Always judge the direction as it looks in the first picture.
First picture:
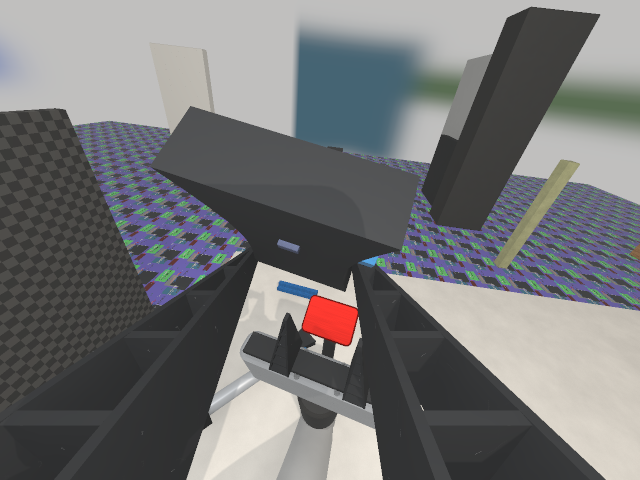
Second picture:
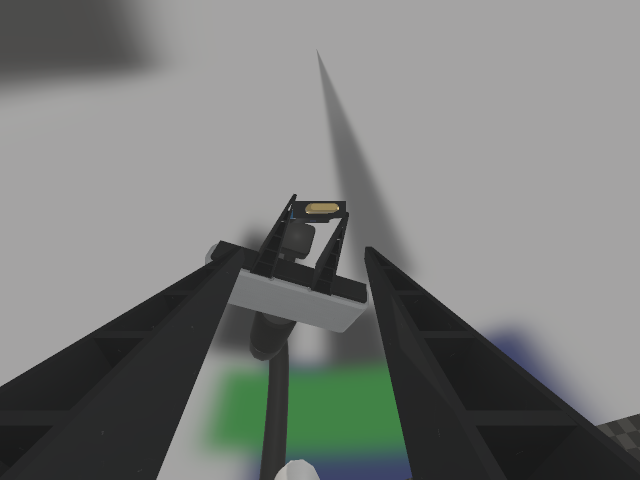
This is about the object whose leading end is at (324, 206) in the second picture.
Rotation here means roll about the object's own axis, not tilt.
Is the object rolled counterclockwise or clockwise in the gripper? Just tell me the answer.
Clockwise
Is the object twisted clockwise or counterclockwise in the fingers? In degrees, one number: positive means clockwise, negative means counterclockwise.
19
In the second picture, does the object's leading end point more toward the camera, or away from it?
Toward
